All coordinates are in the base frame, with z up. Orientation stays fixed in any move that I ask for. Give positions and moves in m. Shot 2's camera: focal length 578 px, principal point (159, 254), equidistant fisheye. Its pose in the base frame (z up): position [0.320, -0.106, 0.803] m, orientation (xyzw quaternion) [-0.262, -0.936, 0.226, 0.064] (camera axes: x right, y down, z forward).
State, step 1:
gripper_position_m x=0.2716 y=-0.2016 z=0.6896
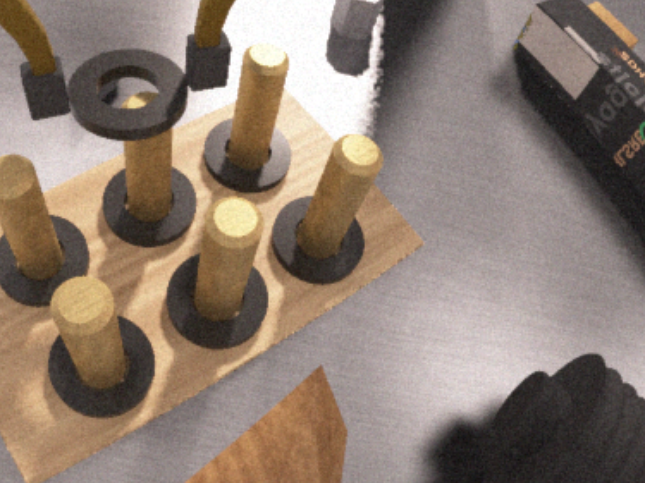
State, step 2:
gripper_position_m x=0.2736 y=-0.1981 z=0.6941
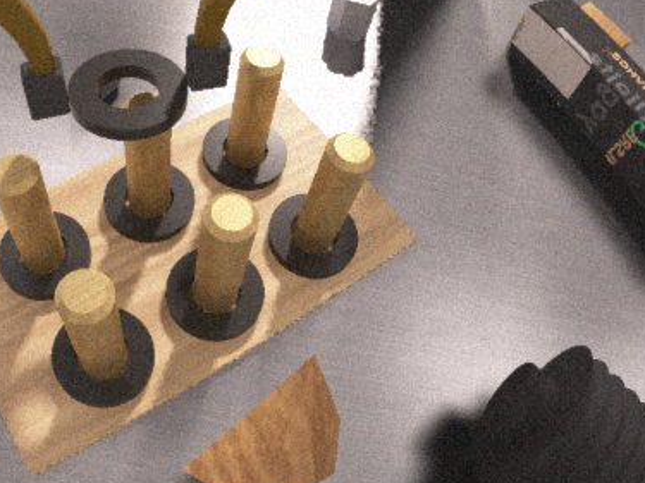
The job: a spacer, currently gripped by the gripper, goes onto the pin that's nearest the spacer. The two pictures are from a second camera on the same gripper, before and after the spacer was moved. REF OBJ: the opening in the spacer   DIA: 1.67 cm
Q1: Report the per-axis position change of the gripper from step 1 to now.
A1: x=0.0020 y=0.0035 z=0.0045
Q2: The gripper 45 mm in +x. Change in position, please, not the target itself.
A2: x=0.0450 y=0.0000 z=0.0000
